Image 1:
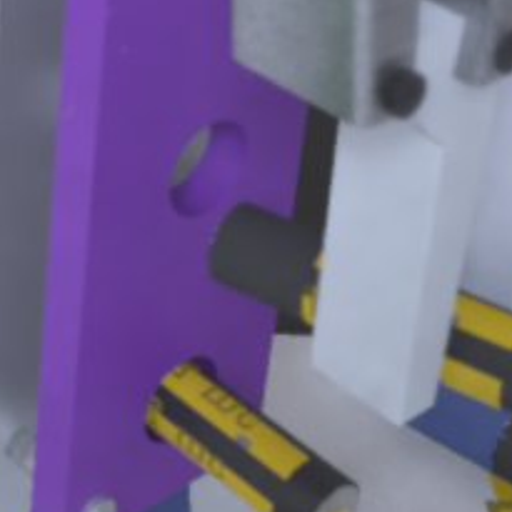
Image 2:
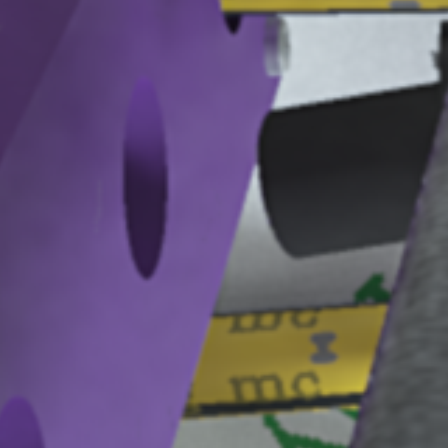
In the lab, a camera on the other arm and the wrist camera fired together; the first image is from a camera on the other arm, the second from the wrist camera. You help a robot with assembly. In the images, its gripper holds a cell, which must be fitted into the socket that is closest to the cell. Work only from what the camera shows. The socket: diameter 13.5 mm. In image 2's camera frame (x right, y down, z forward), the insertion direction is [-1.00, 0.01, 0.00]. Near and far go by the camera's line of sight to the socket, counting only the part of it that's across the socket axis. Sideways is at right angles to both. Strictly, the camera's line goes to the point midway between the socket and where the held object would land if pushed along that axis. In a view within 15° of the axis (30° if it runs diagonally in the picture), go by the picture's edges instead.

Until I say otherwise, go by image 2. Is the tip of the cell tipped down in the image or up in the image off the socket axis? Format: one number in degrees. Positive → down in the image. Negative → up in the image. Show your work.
Tip at [280, 184]
10 mm back along its center line: [420, 161]
If it were straight, that would be at [425, 182]
The difference has a component of 21.2 px up in the image
At about 14.57 px/mm, that's 21.2 / 14.57 = 1.5 mm
Its back end leans asin(1.5 / 10) = 9° that way, so its tip points down in the image
Answer: 9
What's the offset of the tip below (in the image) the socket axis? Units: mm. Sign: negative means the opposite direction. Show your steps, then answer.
Tip at [280, 184], socket at [146, 178]
Gap along the axis ≈ 7.9 mm
Pushed straight in, it lands at [165, 186]
Its miss has a component of 8.4 px down in the image
Scale that way ≈ 14.78 px/mm
Offset = 8.4 / 14.78 = 0.6 mm
Answer: 0.6
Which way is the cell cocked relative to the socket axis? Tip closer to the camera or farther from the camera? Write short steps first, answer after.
If it were straight, the cell would be seen about 81° from end-on
It's seen about 73° from end-on
Its back end leans 81 - 73 = 8° closer to the camera, so its tip points farther from the camera
Answer: farther
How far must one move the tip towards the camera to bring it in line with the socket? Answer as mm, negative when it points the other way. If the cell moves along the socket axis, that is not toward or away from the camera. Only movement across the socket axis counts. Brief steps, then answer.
Image 2: tip at [280, 184], socket at [146, 178]
Image 1: tip at [230, 240], socket at [209, 169]
Let g be the gap along the axis, d the offset away from image 2's camera, and s the offset downward in image 2
s ≈ 0.6 mm
In image 2 it looks 9.0 mm out along the axis: 0.98 g + 0.22 d = 9.0
In image 1 it looks 6.0 mm across the axis (down is positive): 0.98 d + 0.18 s = 6.0
Solving: g = 7.8 mm, d = 6.0 mm
Answer: 6.0
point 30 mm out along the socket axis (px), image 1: [393, 287]
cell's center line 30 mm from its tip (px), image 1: [452, 336]
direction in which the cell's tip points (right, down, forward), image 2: [-0.98, 0.16, 0.13]
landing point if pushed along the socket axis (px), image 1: [185, 210]
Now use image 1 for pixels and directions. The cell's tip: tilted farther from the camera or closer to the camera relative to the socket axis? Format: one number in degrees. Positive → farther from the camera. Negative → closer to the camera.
-7
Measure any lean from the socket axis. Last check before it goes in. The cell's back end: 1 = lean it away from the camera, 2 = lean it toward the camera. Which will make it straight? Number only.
2
